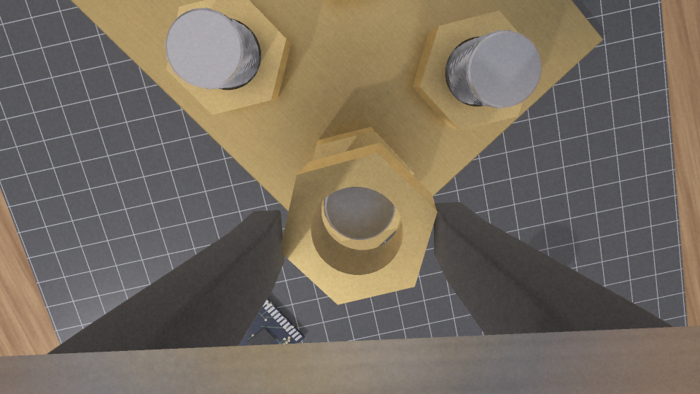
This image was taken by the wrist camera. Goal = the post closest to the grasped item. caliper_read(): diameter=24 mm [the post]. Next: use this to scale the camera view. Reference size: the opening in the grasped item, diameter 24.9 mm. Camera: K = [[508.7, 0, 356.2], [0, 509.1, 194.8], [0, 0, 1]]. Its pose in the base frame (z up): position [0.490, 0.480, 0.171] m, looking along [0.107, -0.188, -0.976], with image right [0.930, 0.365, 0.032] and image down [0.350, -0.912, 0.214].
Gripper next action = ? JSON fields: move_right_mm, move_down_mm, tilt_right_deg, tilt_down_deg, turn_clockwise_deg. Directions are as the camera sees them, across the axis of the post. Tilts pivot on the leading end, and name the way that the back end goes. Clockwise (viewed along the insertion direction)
{"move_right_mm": 0.0, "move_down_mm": 0.0, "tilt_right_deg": 6, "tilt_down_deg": -1, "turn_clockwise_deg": 0}

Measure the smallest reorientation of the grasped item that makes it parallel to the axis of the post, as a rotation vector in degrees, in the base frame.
[-3, 5, 0]

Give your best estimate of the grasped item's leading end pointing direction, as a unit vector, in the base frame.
[0.09, 0.06, -0.99]

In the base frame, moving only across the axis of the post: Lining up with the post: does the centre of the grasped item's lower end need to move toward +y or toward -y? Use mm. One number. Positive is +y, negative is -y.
0
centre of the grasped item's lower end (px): [361, 211]
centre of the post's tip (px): [360, 206]
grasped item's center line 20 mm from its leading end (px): [356, 231]
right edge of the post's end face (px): [394, 206]
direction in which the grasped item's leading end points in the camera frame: [0.07, -0.23, 0.97]

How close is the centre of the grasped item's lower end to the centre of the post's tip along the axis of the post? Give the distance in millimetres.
Unclear from nearly end-on: probably 0 to 15 mm. A look from the side would help.
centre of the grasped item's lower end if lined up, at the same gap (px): [361, 211]
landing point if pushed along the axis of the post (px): [360, 206]
